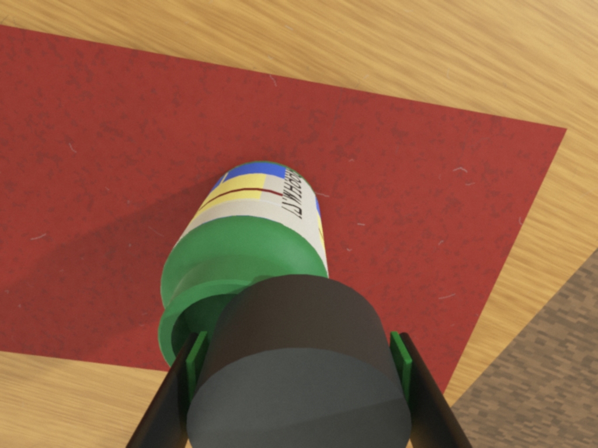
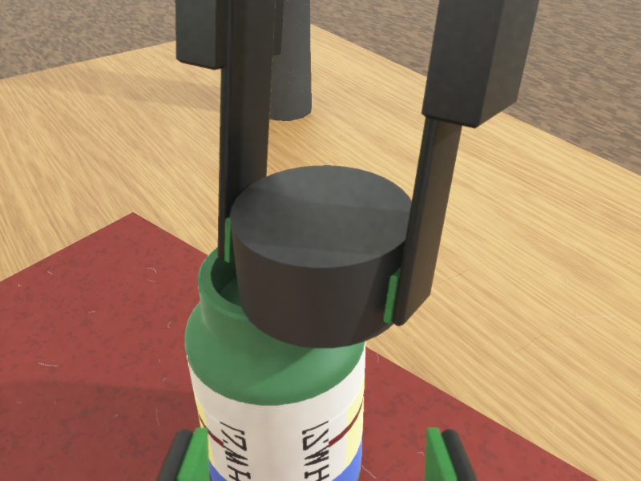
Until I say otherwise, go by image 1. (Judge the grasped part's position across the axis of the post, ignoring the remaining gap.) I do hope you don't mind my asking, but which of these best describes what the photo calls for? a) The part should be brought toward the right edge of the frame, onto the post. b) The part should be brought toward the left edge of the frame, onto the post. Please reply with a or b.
b

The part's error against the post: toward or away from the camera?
Toward

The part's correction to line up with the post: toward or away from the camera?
Away
